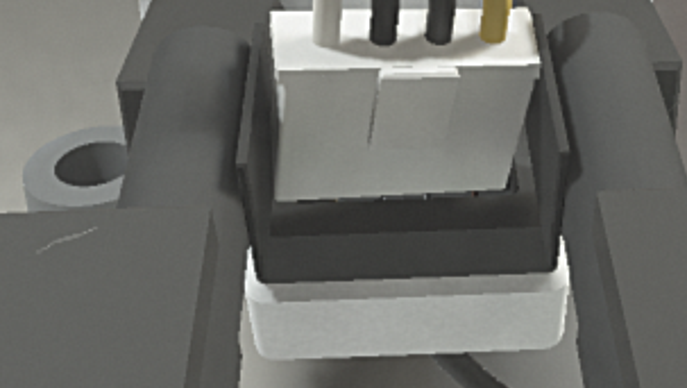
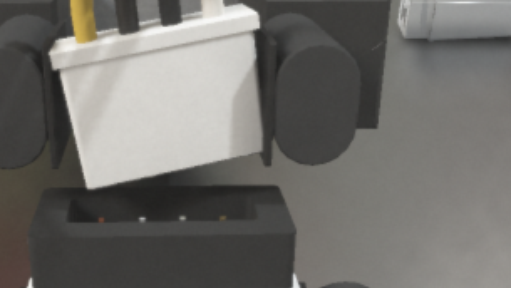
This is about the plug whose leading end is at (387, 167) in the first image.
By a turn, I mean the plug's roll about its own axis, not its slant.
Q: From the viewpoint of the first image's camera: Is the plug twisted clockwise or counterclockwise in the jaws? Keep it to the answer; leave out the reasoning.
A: Counterclockwise

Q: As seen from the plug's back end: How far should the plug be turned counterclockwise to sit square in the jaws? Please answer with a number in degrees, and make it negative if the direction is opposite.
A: -9

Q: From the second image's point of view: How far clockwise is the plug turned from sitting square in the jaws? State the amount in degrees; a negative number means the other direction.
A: -9

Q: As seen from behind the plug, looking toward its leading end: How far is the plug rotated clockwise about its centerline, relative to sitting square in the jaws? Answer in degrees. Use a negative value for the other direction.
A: -9
